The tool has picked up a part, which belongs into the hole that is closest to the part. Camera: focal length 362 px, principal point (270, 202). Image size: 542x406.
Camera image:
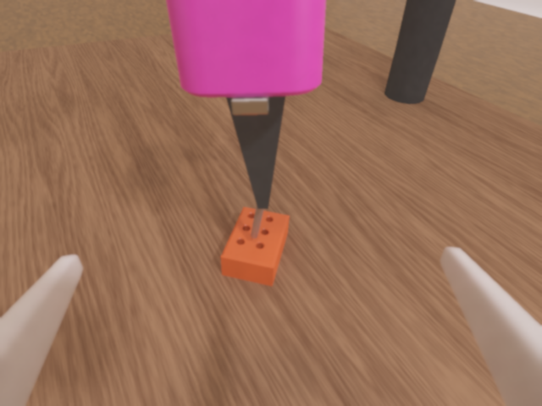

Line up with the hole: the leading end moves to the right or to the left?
right
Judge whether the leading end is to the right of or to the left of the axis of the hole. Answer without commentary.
left
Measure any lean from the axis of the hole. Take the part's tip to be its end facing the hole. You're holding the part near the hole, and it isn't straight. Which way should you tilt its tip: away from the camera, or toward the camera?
toward
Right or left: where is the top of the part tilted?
right
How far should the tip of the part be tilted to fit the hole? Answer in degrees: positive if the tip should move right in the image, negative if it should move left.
+7°
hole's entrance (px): (260, 245)
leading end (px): (254, 235)
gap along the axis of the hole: 9 mm
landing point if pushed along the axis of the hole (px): (253, 243)
